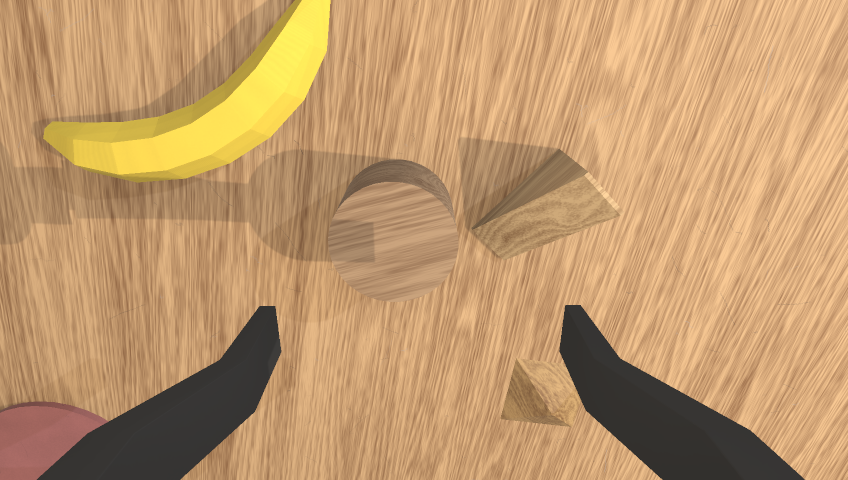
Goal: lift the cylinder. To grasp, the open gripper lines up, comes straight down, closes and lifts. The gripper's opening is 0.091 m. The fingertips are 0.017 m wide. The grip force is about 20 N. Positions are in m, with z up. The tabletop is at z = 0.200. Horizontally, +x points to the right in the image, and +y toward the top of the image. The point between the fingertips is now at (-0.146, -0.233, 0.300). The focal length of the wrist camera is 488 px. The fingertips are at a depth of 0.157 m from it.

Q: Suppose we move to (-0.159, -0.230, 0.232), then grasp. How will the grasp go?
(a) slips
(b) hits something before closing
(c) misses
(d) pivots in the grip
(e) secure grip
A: e
